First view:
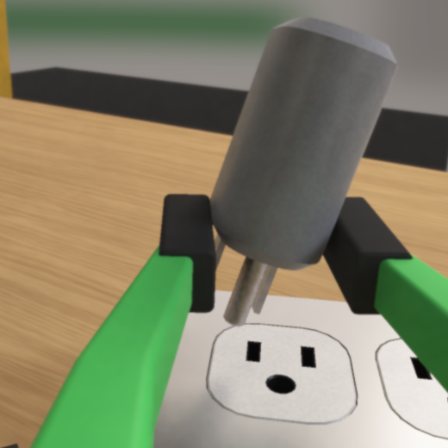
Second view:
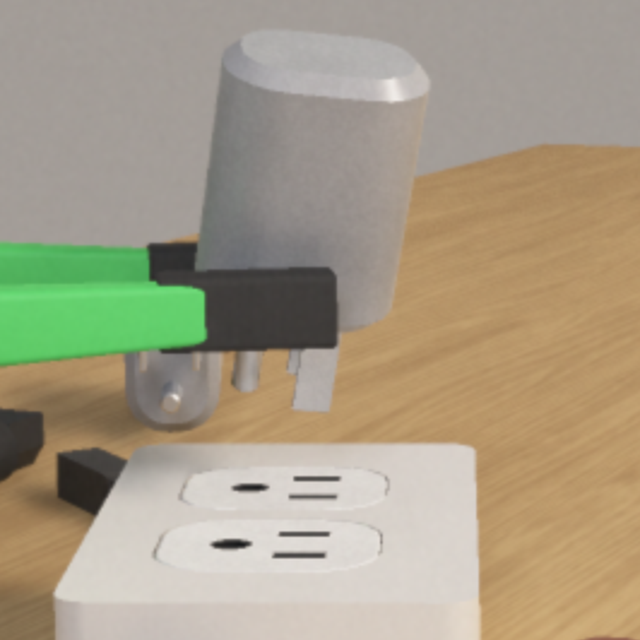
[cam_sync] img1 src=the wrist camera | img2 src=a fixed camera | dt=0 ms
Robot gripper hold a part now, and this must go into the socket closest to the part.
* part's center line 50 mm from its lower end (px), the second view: (317, 123)
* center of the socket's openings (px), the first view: (280, 367)
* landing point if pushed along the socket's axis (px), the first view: (227, 366)

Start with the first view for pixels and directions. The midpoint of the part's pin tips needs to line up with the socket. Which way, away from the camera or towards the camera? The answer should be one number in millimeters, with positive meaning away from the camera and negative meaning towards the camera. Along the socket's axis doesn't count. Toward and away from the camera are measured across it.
2
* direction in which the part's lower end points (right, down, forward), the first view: [-0.33, 0.93, 0.17]
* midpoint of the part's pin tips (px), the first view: (230, 310)
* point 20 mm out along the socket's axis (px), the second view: (283, 371)
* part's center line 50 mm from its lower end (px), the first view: (313, 92)

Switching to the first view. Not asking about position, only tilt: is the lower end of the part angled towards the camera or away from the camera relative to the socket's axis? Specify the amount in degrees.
towards, 10°

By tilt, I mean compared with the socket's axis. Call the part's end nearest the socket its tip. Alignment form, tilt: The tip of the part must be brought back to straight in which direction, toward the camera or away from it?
The tip must be brought back 10° away from the camera.
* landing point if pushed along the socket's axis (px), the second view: (279, 471)
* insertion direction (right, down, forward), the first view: [-0.03, 0.95, 0.31]
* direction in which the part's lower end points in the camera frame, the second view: [-0.13, 0.87, 0.47]
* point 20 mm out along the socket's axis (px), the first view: (287, 288)

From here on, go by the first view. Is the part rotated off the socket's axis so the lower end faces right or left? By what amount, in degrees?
left, 17°

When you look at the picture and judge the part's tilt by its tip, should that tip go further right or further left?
The tip should go further right.
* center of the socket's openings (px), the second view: (284, 487)

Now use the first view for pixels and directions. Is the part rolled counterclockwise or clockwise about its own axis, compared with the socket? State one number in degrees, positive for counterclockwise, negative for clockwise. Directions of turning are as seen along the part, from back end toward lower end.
9

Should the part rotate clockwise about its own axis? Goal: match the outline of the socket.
yes
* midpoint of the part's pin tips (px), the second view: (278, 389)

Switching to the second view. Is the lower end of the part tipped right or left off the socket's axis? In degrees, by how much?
left, 8°
